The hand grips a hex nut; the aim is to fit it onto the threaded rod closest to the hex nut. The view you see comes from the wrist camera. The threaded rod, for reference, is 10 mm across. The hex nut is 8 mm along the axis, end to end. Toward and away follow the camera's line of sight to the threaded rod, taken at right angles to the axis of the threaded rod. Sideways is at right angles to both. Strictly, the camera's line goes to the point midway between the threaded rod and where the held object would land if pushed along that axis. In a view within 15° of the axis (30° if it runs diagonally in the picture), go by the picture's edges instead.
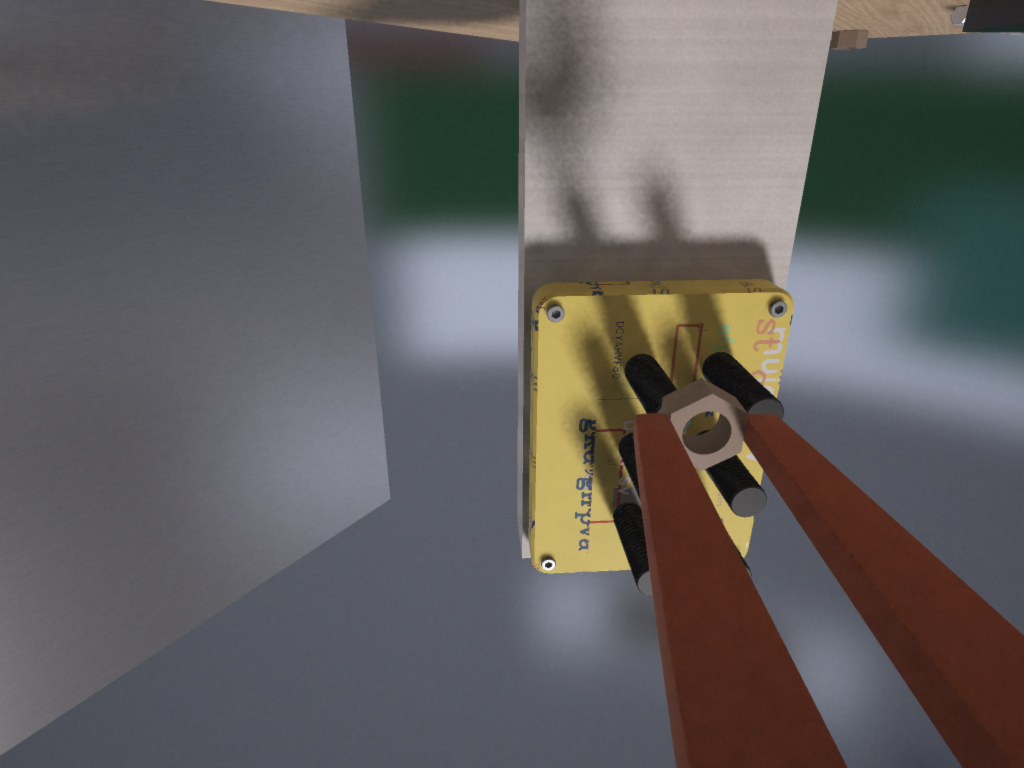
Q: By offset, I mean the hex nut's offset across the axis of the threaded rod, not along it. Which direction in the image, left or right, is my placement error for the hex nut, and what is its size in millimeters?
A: Right, 4.7 mm
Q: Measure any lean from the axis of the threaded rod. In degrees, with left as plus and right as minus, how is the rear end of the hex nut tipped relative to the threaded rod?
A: +3°
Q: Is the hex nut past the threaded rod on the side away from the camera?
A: No
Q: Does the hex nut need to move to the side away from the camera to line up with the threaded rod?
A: Yes
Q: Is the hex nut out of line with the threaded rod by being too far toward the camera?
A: Yes
